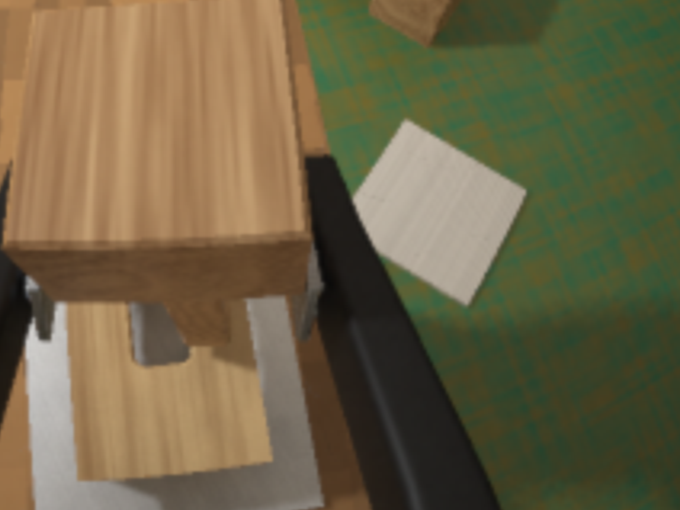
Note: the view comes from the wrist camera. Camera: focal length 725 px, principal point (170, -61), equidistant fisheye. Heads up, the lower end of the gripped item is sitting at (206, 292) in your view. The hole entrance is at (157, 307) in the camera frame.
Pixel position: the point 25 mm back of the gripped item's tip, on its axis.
(198, 266)
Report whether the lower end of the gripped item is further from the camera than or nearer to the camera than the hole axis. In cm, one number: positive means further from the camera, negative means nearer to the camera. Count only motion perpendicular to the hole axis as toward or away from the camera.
+0.27
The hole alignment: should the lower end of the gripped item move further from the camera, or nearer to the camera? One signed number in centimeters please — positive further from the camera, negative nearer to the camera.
-0.27
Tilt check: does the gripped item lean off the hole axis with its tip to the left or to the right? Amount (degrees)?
7° right
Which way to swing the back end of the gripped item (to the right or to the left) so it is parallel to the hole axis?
Right
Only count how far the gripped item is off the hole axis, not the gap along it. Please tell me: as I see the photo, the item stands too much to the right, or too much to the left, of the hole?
Too much to the right
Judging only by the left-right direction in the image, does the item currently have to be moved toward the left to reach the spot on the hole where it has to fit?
Yes
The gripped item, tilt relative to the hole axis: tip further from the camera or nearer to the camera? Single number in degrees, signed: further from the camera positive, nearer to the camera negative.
+1
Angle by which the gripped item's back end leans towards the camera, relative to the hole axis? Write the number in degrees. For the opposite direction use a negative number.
+1
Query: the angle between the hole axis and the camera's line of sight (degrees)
15
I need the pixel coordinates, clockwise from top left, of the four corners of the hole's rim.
(124, 255), (178, 249), (193, 361), (135, 367)
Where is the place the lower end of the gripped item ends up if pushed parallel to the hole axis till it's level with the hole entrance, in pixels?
(205, 300)
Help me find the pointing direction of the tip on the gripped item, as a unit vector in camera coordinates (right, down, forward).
[0.12, 0.68, 0.72]
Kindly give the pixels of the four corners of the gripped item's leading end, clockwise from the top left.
(183, 242), (227, 239), (231, 345), (184, 347)
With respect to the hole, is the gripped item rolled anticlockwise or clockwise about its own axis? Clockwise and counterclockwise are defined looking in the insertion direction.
Clockwise
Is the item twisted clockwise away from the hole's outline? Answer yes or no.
Yes
